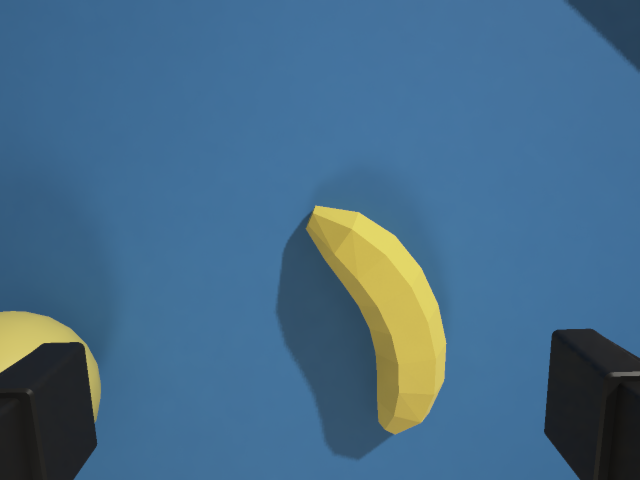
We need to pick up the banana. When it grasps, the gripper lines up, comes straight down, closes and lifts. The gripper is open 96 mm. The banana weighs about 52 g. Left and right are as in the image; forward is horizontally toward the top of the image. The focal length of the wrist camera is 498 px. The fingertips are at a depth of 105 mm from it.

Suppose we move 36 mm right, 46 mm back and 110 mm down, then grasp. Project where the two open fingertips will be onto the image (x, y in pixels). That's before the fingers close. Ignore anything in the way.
(289, 363) and (504, 357)

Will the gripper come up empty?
No

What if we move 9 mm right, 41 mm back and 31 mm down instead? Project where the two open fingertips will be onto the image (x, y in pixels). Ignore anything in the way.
(183, 469) and (513, 460)

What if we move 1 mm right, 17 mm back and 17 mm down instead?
(131, 422) and (512, 412)

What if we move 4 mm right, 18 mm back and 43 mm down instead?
(172, 376) and (489, 367)

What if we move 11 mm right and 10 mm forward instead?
(140, 352) and (602, 340)
